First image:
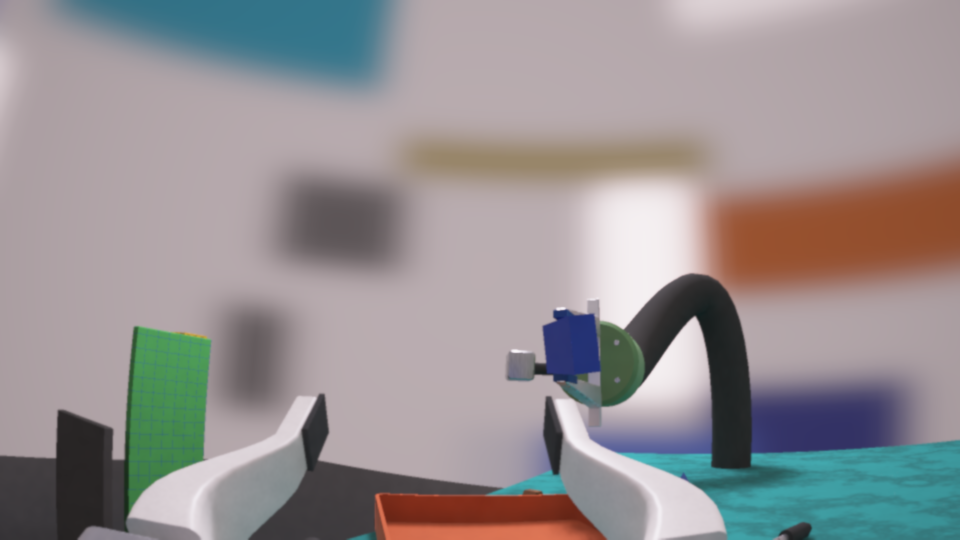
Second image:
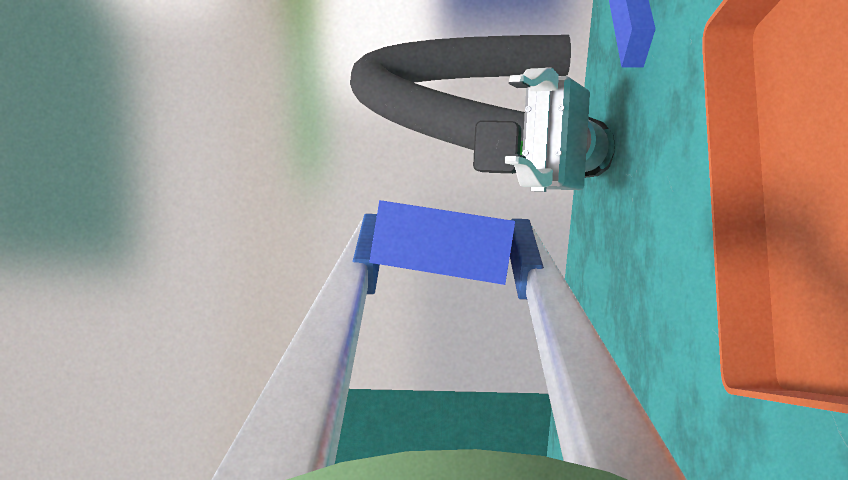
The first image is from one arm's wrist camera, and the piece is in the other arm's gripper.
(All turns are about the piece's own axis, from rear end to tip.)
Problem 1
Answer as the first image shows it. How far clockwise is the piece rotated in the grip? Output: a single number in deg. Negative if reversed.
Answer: -7.1
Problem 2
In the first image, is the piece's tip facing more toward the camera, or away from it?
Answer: Toward
